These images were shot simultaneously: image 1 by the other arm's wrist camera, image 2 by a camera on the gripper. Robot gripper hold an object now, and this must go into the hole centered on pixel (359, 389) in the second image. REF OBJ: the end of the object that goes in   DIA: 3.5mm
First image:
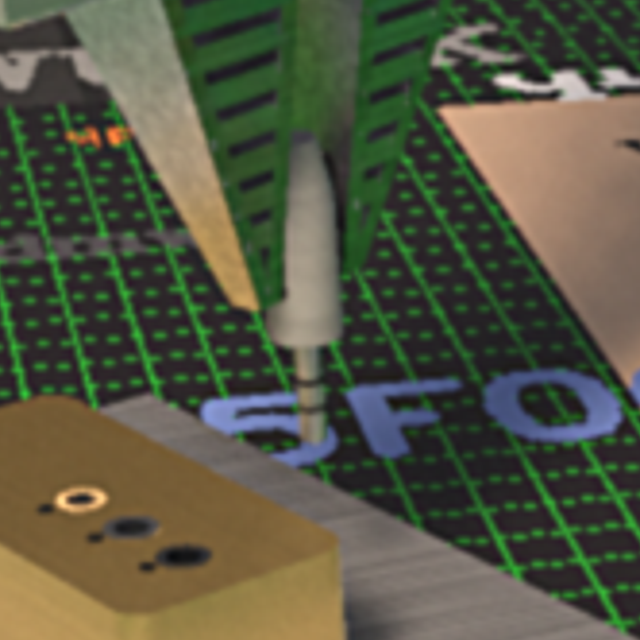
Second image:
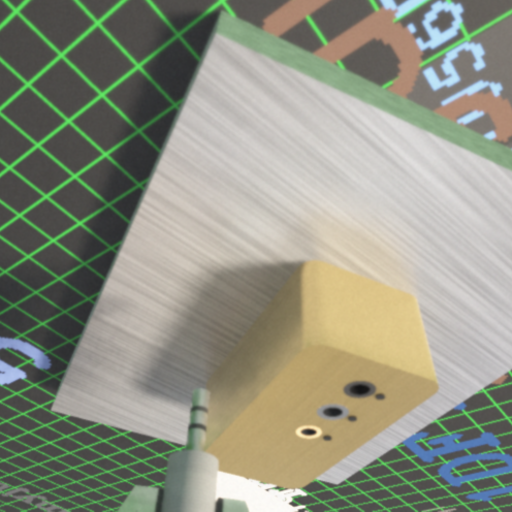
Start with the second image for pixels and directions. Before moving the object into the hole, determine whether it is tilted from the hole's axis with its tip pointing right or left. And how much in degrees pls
1° left
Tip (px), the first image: (314, 440)
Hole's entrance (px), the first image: (183, 556)
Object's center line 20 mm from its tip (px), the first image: (301, 285)
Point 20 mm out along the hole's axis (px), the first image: (168, 393)
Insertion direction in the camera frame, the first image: [-0.03, 0.84, 0.54]
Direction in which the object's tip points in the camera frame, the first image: [-0.01, 0.84, 0.55]
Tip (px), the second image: (201, 390)
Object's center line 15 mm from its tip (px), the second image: (192, 466)
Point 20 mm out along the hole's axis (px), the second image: (372, 494)
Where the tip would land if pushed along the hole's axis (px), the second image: (202, 381)
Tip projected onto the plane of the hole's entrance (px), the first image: (315, 454)
